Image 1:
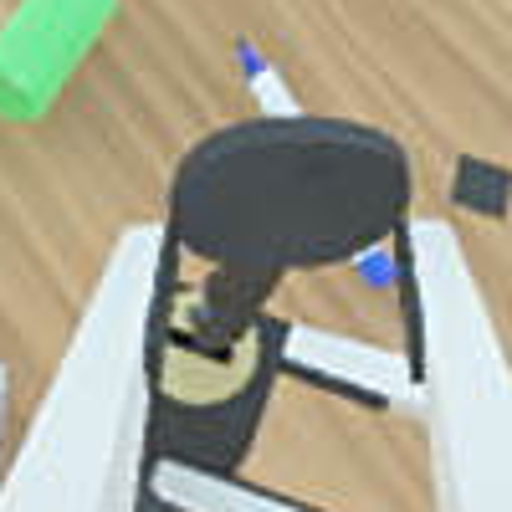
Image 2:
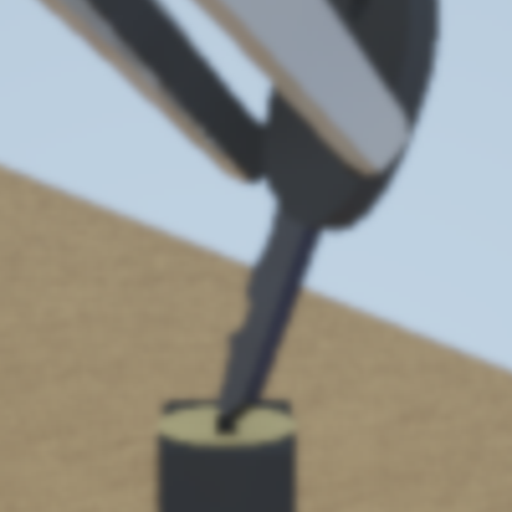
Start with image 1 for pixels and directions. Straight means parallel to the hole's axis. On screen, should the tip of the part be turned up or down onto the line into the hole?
up
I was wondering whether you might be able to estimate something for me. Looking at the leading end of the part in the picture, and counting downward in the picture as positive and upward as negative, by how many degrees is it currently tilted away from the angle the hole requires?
+16°
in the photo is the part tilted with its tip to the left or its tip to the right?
left
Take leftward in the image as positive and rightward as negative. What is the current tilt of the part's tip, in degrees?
11°
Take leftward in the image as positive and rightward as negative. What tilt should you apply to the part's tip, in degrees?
-11°
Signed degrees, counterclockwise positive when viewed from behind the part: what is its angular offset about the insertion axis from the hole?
+21
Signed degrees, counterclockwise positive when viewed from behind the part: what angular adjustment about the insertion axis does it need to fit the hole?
-21
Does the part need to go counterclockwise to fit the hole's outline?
No
